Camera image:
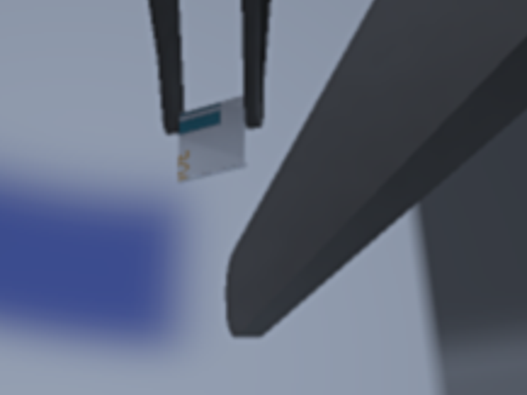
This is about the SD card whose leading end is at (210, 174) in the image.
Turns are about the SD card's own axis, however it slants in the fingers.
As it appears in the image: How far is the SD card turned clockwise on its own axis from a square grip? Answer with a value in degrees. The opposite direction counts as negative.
-6
